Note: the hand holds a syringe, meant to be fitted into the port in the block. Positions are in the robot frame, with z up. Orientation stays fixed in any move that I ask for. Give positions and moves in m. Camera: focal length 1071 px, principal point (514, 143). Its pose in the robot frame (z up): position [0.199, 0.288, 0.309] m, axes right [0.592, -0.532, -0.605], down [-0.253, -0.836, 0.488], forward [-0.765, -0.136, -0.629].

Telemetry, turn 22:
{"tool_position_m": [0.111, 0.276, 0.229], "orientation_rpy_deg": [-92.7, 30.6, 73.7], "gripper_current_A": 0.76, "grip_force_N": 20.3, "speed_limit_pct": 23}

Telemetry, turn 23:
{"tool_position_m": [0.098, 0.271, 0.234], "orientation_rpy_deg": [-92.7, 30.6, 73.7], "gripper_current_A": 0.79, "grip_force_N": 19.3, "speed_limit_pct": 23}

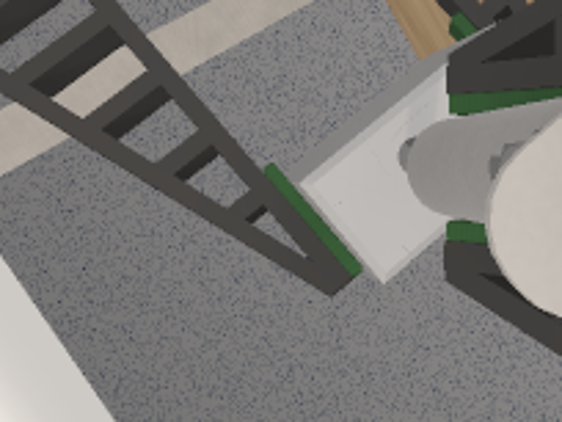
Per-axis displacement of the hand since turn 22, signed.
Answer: [-0.013, -0.005, 0.005]
